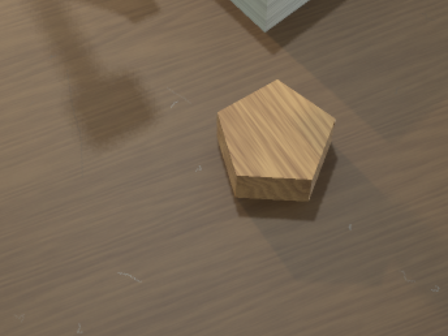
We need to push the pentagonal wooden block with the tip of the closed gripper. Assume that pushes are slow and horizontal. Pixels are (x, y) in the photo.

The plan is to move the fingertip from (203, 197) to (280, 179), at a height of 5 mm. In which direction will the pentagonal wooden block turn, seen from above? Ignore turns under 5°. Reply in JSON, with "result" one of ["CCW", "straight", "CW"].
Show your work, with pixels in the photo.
In the photo, it goes mostly right.
The center of mass is at (274, 144). Projected to the push's height, it's at (273, 150).
The push's line passes below the center of mass.
Pushing right, below the center of mass, turns it counterclockwise.
Answer: {"result": "CCW"}
